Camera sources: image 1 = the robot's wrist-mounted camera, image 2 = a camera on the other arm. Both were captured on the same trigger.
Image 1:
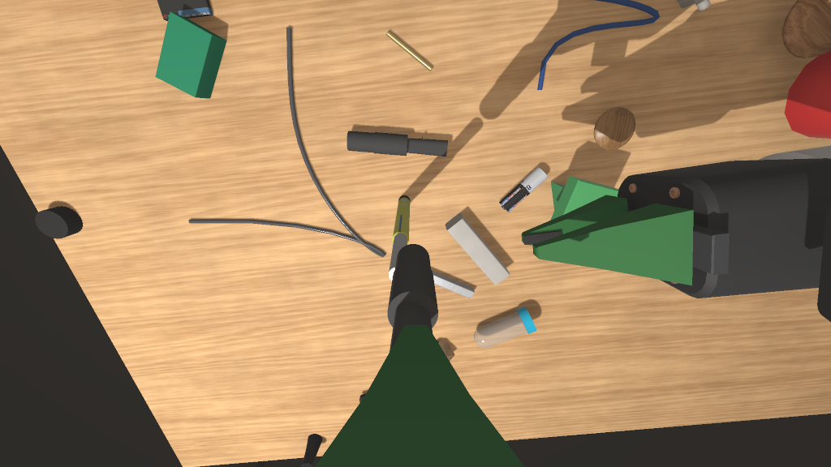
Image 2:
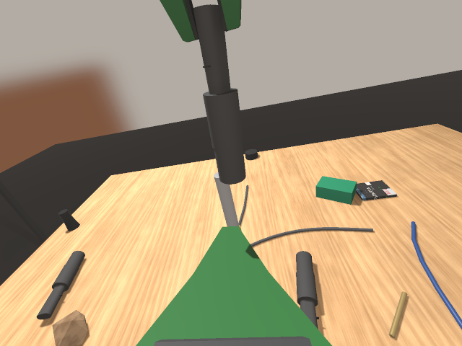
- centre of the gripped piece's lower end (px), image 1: (413,259)
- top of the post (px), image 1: (397,274)
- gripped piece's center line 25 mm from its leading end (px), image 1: (413,279)
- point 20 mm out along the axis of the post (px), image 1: (395,294)
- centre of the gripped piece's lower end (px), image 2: (232,177)
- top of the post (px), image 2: (220,174)
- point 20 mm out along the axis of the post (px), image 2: (214,149)
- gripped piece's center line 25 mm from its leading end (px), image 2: (227,142)
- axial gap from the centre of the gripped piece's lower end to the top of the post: 2.0 mm
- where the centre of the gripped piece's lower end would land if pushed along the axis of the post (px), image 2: (233,179)
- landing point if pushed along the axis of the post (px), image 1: (413,257)
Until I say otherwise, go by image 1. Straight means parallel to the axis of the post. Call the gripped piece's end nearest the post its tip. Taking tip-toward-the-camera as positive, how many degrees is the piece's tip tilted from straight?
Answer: -3 degrees
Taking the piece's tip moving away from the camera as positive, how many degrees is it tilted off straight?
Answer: 3°
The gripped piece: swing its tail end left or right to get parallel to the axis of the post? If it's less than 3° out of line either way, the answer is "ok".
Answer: ok
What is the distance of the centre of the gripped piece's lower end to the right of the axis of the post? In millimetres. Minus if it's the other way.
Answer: 8.3
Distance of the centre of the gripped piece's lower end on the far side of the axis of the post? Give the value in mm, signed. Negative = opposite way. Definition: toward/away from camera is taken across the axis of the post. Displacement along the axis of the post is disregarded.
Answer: -11.0
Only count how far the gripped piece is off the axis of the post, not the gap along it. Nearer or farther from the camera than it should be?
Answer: nearer
